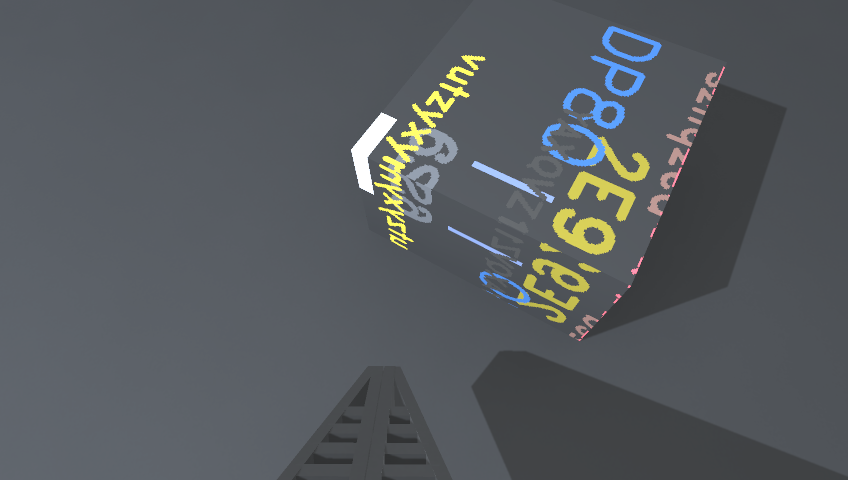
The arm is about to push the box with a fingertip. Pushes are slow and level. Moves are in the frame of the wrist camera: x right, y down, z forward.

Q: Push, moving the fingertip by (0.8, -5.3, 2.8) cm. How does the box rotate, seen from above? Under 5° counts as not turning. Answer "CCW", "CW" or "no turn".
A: CW

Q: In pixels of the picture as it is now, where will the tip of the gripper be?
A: (421, 163)

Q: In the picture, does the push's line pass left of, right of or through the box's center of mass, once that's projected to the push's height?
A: Left of it

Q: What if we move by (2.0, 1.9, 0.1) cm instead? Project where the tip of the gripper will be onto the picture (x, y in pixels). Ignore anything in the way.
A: (473, 471)

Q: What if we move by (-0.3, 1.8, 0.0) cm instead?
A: (373, 465)
